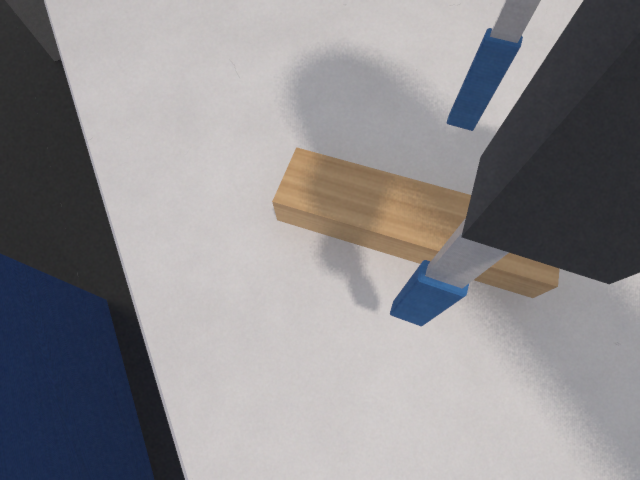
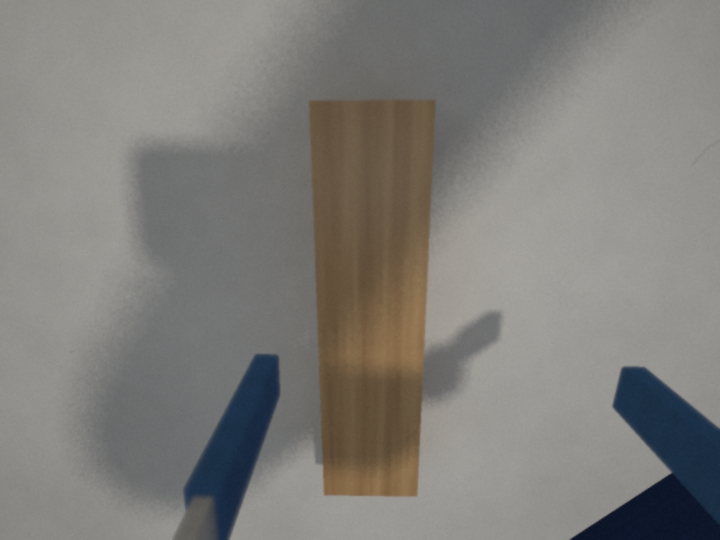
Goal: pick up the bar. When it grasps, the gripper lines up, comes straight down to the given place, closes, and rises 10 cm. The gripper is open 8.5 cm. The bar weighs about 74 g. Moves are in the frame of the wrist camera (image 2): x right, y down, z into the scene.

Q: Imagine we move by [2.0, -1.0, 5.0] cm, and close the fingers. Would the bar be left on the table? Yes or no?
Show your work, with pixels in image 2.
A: Open fingertips: [358, 315] and [587, 322]
Their height above the table: 1.1 cm
Way in: a finger hits the bar at [355, 312].
Answer: Yes
